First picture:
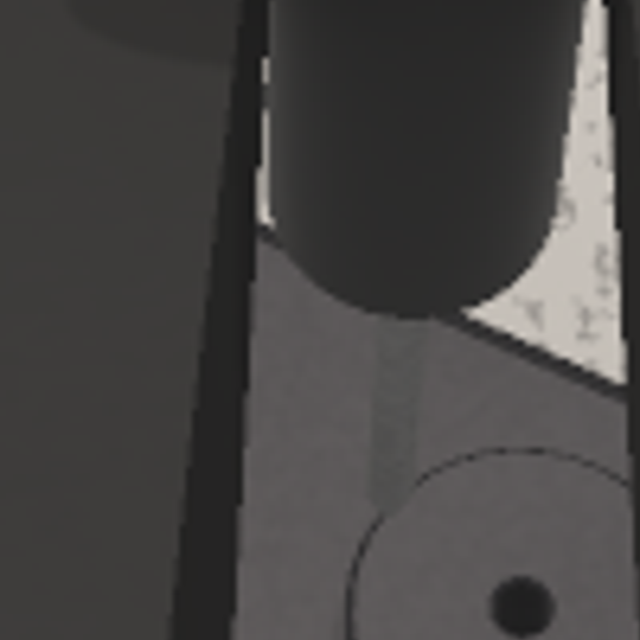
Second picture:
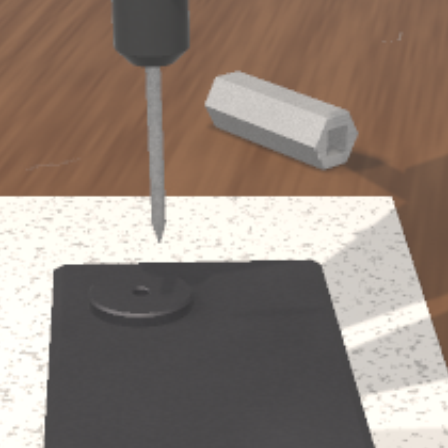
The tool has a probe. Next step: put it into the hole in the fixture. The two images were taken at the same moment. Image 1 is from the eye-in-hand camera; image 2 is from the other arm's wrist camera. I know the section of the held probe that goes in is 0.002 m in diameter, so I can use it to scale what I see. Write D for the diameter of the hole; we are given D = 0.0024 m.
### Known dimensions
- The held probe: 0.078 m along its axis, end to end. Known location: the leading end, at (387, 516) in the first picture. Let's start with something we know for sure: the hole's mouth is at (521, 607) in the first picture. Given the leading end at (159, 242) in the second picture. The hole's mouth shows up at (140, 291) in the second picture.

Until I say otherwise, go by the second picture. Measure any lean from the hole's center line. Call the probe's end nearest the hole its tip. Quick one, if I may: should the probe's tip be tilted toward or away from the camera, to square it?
Away

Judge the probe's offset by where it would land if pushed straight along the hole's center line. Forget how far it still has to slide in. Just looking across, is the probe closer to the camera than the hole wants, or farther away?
closer

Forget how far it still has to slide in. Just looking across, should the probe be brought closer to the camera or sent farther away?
farther away

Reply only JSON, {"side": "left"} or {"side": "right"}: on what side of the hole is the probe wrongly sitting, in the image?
{"side": "right"}

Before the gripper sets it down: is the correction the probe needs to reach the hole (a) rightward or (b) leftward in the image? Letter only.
b
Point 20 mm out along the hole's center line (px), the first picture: (531, 411)
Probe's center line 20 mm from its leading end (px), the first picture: (404, 296)
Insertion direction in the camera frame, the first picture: [0.00, 0.54, 0.84]
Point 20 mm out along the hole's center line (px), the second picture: (138, 164)
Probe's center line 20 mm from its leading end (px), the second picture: (154, 106)
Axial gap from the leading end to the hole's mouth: 10.1 mm
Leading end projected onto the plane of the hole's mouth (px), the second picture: (160, 306)
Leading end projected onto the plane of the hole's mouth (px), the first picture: (389, 610)

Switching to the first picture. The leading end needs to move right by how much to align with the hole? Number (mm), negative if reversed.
5.8

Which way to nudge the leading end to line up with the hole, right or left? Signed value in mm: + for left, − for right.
-5.8
